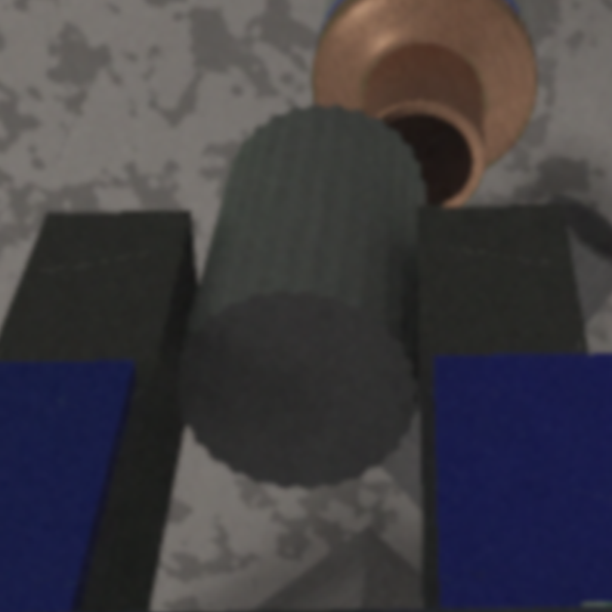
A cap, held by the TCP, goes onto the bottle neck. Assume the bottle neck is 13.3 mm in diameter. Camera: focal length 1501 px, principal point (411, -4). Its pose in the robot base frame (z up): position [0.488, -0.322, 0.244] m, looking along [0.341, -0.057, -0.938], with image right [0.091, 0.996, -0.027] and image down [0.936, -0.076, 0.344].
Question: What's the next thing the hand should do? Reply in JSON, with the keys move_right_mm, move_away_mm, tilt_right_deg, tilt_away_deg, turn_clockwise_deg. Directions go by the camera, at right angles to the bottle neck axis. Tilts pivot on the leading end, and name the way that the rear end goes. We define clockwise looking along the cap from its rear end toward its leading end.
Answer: {"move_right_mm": 8.9, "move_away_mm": 0.9, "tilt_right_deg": 0, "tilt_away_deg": -3, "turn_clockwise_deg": 0}
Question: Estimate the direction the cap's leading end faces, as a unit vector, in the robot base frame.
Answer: [-0.05, 0.00, -1.00]
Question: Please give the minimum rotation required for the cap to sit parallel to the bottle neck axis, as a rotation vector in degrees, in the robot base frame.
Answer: [0, -3, 0]
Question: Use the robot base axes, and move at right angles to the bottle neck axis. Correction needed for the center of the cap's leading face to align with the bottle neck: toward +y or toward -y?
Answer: +y
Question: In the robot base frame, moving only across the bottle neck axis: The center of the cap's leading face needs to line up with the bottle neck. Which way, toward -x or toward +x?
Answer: +x
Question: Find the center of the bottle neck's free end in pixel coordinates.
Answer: (420, 161)
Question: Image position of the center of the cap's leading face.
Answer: (326, 191)
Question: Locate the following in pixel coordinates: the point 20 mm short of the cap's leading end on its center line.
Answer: (307, 314)
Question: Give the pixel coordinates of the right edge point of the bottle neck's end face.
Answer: (485, 168)
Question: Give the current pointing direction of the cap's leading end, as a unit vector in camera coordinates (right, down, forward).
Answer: [0.03, -0.39, 0.92]
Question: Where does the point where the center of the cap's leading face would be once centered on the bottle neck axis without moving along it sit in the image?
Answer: (418, 209)
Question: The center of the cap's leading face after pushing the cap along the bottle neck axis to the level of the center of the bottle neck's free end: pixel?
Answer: (334, 144)
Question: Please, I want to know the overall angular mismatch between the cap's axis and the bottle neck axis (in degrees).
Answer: 3
